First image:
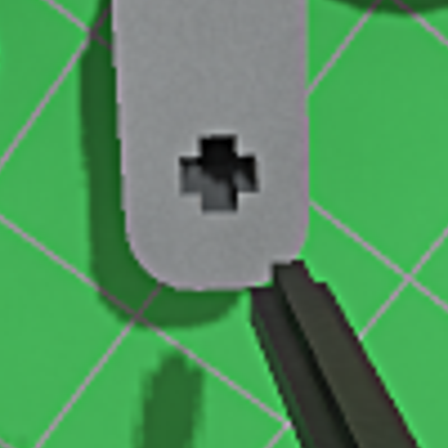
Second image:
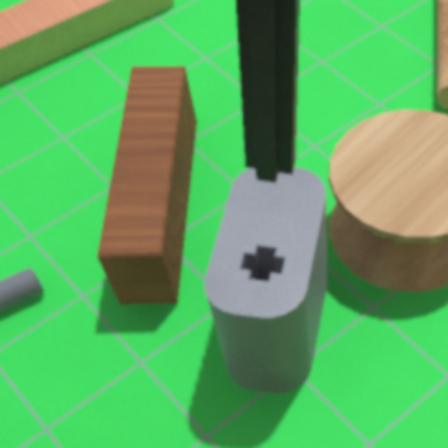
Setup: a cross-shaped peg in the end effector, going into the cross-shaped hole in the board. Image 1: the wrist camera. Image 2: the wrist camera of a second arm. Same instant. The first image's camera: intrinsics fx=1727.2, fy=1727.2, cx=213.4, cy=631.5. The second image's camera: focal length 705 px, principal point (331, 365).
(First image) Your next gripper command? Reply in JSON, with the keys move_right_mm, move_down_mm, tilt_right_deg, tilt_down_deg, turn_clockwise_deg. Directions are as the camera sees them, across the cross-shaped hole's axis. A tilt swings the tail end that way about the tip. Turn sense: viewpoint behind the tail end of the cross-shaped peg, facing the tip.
{"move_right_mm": -5.7, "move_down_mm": -4.5, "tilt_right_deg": -4, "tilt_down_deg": 0, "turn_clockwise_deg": 0}
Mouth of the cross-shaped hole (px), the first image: (218, 175)
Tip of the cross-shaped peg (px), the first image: (287, 300)
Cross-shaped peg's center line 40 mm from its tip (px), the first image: (357, 445)
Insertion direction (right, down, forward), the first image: [-0.04, -0.47, 0.88]
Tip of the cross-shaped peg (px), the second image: (270, 163)
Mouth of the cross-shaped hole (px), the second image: (262, 263)
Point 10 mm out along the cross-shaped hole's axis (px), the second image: (258, 233)
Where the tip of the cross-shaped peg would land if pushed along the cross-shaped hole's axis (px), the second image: (283, 283)
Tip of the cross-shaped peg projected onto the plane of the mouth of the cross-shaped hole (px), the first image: (266, 212)
